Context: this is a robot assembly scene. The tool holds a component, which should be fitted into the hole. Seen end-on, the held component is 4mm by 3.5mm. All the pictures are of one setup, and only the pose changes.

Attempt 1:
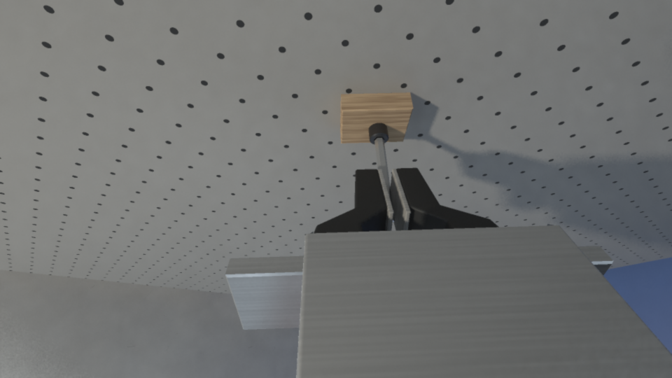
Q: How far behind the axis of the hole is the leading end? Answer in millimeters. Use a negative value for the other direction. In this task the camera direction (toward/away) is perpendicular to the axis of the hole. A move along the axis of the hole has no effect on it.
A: 0.0

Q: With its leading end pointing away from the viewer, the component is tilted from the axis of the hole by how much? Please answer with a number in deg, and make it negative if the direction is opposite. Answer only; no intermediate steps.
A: 0

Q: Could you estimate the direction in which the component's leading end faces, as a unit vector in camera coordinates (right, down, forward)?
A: [-0.04, -0.87, 0.49]

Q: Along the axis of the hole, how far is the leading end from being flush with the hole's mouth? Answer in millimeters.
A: 0.1 mm

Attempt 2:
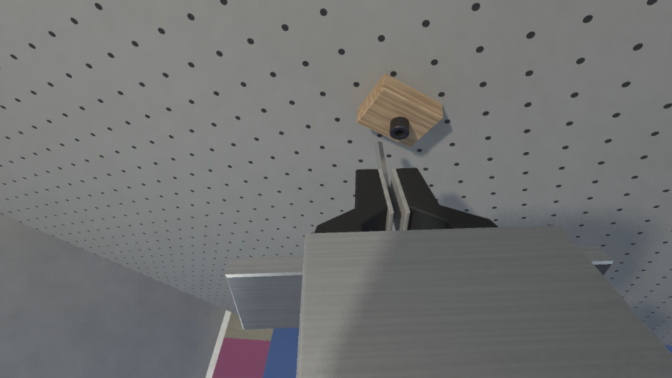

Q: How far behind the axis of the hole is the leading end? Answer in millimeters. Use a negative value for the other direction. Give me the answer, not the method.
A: 5.1

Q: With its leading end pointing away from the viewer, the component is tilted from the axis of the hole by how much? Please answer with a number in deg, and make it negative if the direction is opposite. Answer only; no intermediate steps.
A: 0

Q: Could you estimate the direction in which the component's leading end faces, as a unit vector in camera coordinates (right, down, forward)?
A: [-0.04, -0.82, 0.57]

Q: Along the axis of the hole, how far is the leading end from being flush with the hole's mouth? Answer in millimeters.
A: 1.3 mm

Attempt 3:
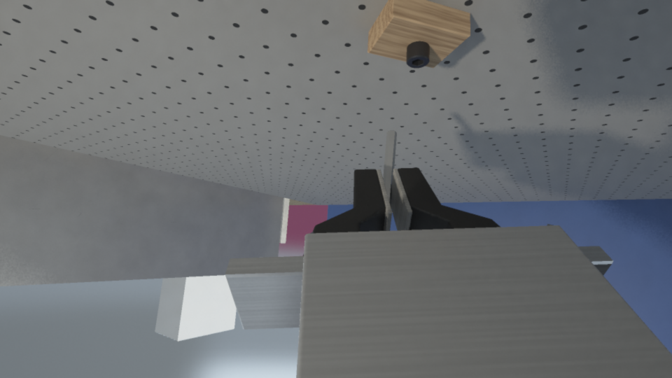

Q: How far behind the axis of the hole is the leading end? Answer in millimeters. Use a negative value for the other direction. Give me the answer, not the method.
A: 16.0

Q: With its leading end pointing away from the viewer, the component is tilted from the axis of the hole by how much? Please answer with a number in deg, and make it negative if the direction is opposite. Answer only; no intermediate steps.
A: 3

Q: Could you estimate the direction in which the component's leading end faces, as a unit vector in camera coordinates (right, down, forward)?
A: [0.11, -0.97, 0.21]

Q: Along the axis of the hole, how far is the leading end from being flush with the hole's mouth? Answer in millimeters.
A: 20.3 mm

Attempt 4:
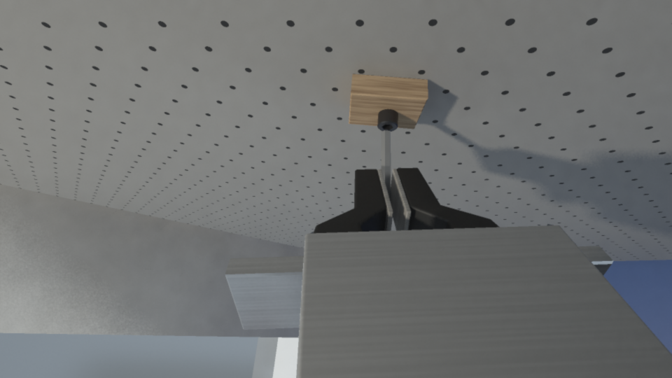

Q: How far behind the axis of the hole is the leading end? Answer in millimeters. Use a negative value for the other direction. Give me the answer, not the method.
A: 1.4

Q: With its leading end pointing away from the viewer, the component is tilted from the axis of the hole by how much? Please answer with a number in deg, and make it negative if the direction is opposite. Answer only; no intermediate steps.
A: -8

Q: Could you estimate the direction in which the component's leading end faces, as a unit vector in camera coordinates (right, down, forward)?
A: [0.03, -0.98, 0.21]

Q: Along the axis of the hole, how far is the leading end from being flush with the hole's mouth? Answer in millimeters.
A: 1.2 mm

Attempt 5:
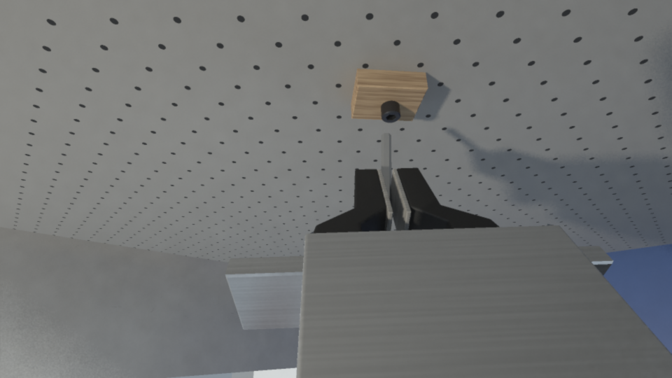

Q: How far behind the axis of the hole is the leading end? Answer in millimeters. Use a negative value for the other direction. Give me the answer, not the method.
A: -2.0

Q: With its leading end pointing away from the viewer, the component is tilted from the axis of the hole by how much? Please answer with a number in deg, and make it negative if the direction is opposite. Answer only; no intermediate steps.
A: -5

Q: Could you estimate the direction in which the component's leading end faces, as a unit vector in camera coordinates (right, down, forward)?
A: [0.05, -0.94, 0.33]

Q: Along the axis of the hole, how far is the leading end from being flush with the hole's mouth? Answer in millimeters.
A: 9.7 mm

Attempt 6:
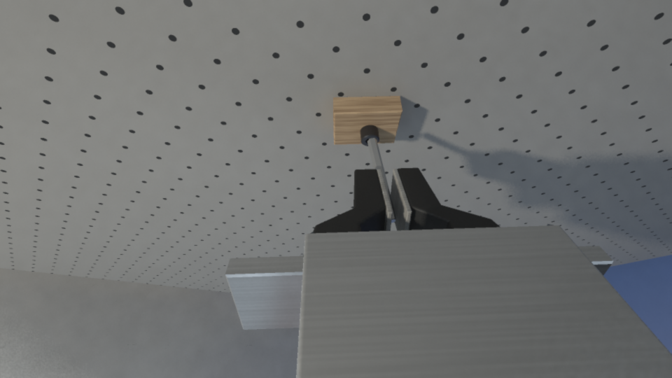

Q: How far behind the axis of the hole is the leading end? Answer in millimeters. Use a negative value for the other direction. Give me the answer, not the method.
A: -4.8

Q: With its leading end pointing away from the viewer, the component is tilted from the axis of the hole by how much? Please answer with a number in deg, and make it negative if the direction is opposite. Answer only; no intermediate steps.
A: -1

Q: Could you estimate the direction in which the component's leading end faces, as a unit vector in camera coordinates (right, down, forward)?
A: [-0.14, -0.87, 0.47]

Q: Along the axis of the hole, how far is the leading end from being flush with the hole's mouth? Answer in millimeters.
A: 3.1 mm

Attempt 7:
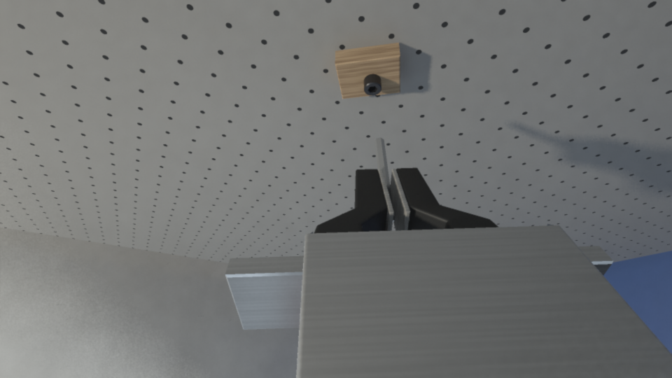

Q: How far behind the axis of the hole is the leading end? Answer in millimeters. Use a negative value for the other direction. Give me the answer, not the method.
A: 1.3

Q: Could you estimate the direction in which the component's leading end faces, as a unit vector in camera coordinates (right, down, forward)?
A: [-0.04, -0.87, 0.49]

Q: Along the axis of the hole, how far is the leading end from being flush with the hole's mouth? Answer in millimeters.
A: 28.1 mm
